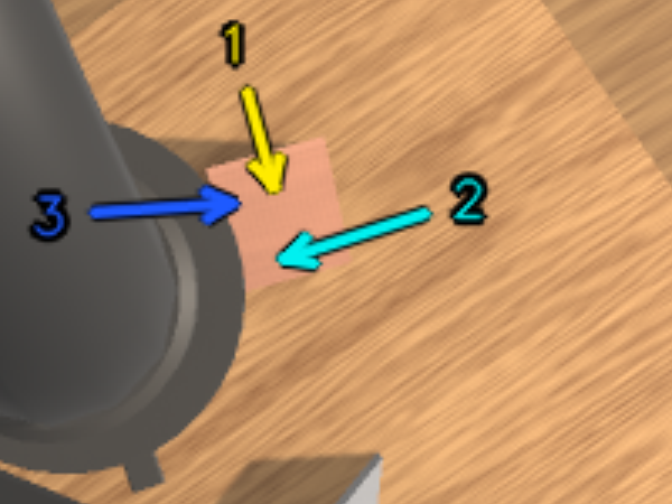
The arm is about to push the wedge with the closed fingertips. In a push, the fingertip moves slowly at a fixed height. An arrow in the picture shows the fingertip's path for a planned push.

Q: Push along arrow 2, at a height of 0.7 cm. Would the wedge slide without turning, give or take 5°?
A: No
